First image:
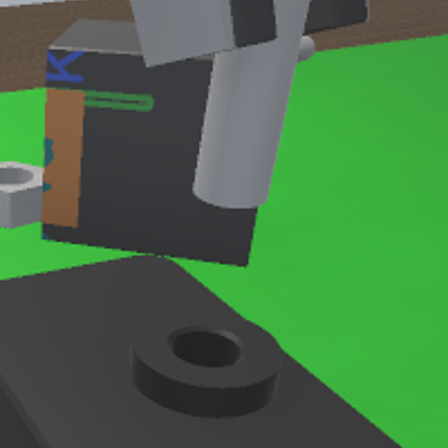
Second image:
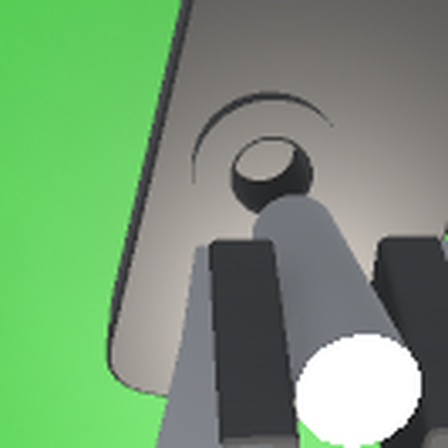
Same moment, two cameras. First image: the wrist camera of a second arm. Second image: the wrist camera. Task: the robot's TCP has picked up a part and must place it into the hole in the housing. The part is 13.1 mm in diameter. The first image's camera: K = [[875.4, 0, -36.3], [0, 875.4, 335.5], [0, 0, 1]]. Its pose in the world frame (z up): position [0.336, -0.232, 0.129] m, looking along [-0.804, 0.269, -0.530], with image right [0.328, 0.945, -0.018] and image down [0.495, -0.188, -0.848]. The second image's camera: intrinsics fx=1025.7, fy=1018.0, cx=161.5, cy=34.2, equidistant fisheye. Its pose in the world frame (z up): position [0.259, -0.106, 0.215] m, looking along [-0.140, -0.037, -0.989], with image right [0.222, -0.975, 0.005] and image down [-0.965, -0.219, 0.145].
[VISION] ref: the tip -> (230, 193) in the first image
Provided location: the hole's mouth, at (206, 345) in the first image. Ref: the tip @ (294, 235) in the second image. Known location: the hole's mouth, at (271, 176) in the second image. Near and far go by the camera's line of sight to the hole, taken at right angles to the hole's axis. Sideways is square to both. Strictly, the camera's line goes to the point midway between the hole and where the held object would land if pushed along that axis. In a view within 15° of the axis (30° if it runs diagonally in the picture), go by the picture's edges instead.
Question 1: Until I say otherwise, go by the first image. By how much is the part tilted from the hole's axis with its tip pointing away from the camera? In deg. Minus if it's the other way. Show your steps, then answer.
If it were straight, the part would be seen about 68° from end-on
It's seen about 67° from end-on
Its back end leans 68 - 67 = 1° toward the camera, so its tip points away from the camera
Final answer: 1
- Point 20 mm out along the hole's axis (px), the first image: (219, 256)
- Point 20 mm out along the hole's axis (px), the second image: (284, 209)
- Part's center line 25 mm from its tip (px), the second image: (317, 291)
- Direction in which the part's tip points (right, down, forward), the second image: [0.00, -0.11, 0.99]
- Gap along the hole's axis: 32.8 mm
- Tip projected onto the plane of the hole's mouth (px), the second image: (271, 176)
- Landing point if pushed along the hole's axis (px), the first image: (206, 345)
